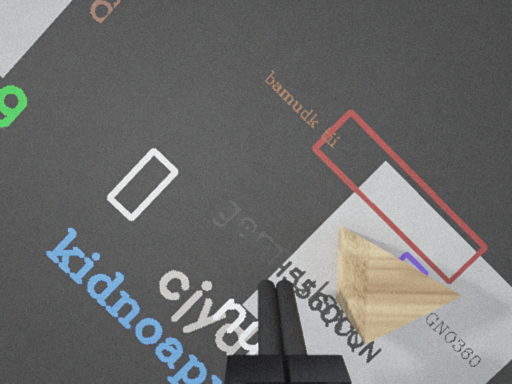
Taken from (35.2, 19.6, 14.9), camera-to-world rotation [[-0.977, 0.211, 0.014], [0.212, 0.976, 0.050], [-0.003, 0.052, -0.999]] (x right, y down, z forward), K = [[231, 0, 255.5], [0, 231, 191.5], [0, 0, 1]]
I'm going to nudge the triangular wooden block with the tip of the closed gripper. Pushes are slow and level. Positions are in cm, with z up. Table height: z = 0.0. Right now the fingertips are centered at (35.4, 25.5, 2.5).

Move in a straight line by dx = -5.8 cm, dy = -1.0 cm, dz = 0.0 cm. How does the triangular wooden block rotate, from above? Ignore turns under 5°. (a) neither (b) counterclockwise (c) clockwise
c

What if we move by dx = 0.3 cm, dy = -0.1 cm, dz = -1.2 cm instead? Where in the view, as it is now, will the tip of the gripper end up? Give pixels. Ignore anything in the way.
(268, 276)

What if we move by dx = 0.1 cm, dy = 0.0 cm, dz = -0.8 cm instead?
(272, 280)

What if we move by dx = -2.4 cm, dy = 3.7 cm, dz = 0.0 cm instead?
(332, 341)

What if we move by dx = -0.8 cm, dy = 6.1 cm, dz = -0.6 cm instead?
(308, 378)

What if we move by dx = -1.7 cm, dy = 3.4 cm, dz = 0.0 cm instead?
(318, 339)
